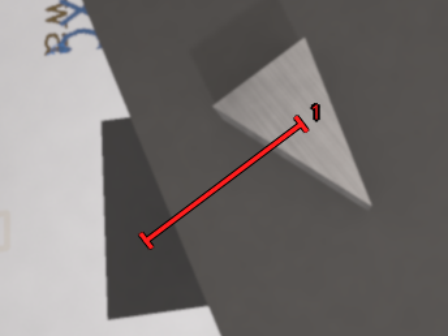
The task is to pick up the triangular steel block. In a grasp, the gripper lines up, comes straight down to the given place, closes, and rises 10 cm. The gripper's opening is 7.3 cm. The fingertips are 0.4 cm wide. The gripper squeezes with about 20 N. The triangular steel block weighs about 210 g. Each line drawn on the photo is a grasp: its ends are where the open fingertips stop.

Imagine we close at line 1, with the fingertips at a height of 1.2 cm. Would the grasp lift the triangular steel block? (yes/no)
no
